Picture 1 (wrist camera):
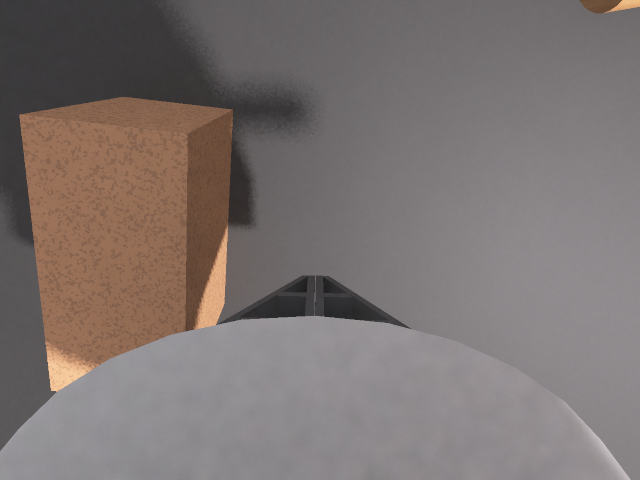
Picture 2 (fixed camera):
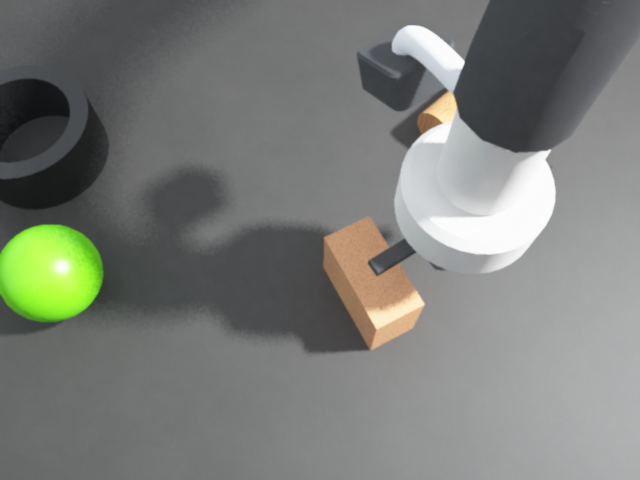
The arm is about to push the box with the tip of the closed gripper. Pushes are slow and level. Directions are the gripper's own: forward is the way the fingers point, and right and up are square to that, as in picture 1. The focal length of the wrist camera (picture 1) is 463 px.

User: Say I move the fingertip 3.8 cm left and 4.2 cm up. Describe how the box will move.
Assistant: It slides, and turns counterclockwise by about 25° (seen from above).

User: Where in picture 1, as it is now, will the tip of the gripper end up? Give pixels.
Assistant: (163, 146)

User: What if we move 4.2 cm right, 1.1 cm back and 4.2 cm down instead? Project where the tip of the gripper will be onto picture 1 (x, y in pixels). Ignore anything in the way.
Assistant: (457, 453)

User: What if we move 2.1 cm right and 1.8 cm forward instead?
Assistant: (380, 276)
